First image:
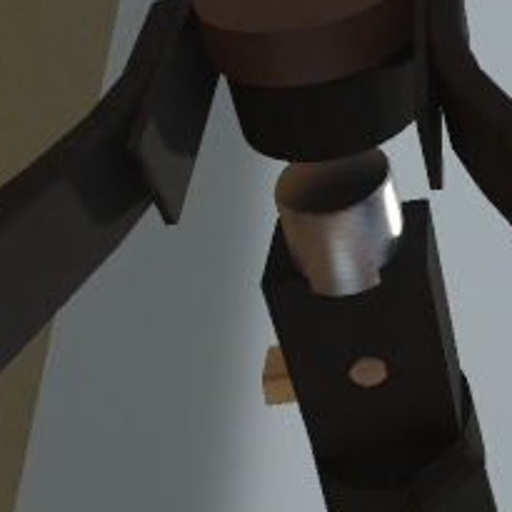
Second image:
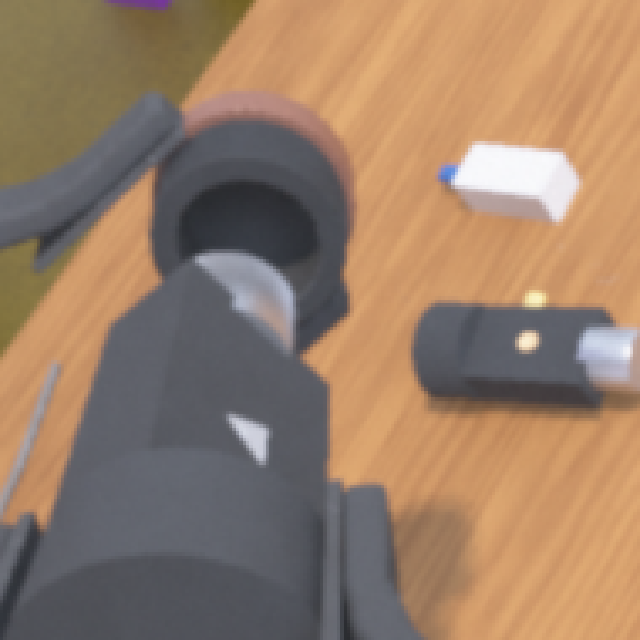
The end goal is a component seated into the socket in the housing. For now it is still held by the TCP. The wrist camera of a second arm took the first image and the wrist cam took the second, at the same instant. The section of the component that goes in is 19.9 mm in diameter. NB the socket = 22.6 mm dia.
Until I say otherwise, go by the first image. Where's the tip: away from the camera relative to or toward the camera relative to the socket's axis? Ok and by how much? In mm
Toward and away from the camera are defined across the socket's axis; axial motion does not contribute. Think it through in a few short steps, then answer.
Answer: The first image: tip at (332, 175), socket at (336, 105)
The second image: tip at (230, 307), socket at (249, 248)
Let g be the gap along the axis, d the offset away from the first image's camera, and s the offset to the right in the first image
s ≈ -3.2 mm
In the first image it looks 11.1 mm out along the axis: 0.85 g - 0.53 d - 0.01 s = 11.1
In the second image it looks -1.5 mm across the axis (right is positive): 0.79 d - 0.61 s = -1.5
Solving: g = 10.3 mm, d = -4.4 mm
=> 4.4 mm toward

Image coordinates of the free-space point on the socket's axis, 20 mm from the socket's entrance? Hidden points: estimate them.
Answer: (358, 199)

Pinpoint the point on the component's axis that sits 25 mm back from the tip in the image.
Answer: (360, 285)

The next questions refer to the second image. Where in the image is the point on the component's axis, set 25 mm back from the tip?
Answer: (216, 397)

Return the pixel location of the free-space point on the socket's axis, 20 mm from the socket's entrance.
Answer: (240, 311)

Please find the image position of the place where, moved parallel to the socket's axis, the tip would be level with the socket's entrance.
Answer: (235, 275)

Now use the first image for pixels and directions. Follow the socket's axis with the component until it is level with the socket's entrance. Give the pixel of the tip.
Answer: (320, 124)

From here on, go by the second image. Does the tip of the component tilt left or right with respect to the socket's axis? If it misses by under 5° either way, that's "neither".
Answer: neither
